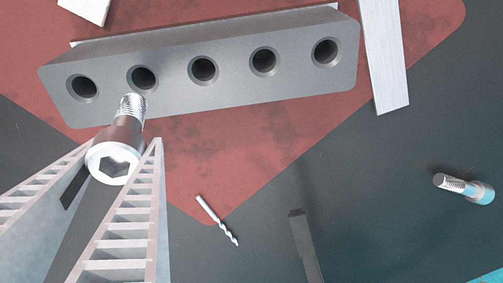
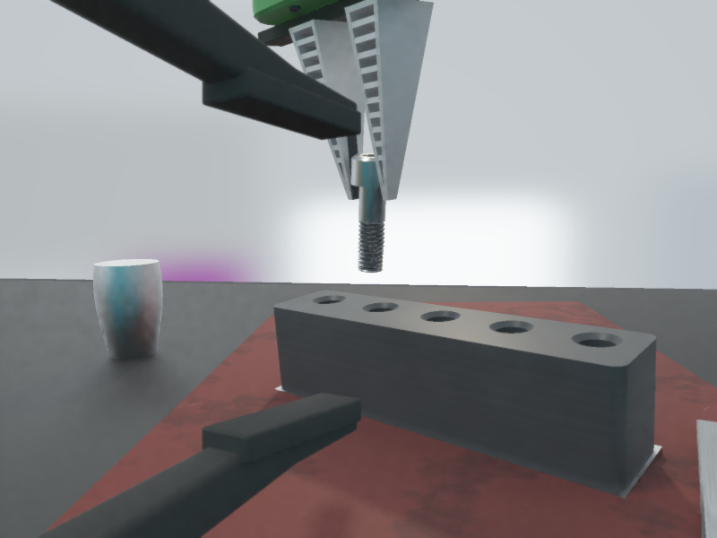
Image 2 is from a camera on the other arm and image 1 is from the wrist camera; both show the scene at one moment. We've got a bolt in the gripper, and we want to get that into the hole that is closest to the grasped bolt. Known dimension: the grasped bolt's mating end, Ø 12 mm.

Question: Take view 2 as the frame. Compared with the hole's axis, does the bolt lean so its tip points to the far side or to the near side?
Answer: far side
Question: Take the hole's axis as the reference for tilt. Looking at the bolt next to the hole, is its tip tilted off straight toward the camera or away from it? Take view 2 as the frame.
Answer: Its tip is tilted off away from the camera.
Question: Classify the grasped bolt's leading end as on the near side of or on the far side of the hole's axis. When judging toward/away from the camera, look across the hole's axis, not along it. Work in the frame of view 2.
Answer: near side
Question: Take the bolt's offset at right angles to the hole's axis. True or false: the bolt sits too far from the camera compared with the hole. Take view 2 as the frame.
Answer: False
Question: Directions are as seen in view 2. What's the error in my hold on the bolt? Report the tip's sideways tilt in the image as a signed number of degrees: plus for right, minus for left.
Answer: -6°
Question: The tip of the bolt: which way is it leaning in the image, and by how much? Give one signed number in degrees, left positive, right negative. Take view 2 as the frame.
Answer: 6°
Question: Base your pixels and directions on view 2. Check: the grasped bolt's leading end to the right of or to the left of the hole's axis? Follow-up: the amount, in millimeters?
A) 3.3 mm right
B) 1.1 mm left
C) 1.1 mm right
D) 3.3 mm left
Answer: D
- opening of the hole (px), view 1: (142, 80)
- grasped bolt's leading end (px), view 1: (134, 103)
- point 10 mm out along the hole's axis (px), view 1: (137, 87)
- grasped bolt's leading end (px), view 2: (370, 269)
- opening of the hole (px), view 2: (380, 307)
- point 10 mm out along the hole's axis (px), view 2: (379, 285)
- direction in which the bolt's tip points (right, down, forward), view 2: [-0.02, 0.96, 0.30]
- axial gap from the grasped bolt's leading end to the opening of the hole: 18.4 mm
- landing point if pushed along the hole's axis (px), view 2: (373, 309)
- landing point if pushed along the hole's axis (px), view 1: (144, 88)
